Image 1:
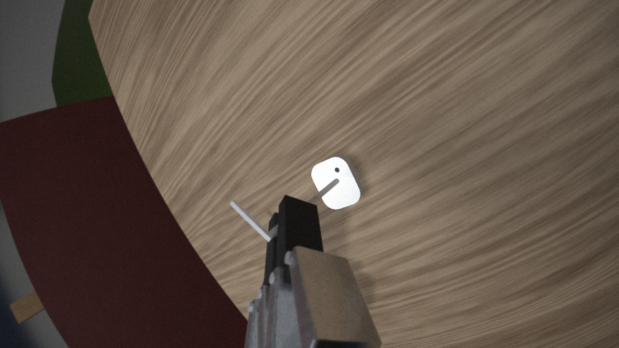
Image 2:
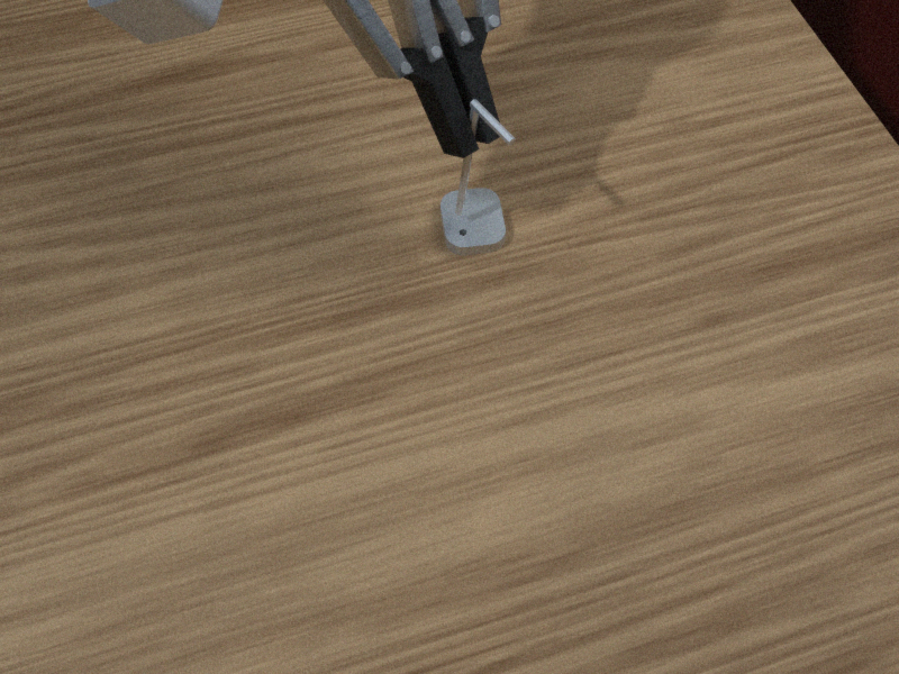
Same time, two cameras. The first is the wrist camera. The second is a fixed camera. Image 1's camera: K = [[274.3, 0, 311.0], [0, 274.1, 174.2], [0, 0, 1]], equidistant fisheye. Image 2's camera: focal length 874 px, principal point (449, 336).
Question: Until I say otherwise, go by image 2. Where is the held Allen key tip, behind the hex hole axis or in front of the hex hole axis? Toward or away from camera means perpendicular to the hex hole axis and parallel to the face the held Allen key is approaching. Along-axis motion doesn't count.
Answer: Behind

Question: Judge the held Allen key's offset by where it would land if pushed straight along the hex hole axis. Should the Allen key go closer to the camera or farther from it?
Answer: Closer

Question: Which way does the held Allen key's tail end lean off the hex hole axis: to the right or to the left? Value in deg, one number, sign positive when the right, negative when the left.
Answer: 5

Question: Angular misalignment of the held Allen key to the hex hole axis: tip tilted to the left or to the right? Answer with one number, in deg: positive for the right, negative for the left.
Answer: -5

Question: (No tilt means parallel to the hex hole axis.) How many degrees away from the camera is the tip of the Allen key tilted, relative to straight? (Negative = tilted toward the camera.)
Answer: -2°

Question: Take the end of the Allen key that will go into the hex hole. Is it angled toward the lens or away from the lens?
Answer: Toward the lens
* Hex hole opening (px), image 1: (337, 170)
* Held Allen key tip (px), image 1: (337, 180)
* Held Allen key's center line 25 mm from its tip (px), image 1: (317, 196)
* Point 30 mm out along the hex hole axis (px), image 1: (317, 184)
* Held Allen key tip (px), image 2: (459, 213)
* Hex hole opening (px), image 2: (463, 232)
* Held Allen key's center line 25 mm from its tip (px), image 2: (464, 178)
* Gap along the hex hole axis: 0.85 cm
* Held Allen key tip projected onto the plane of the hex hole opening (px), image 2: (458, 223)
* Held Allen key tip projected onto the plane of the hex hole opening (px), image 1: (342, 176)
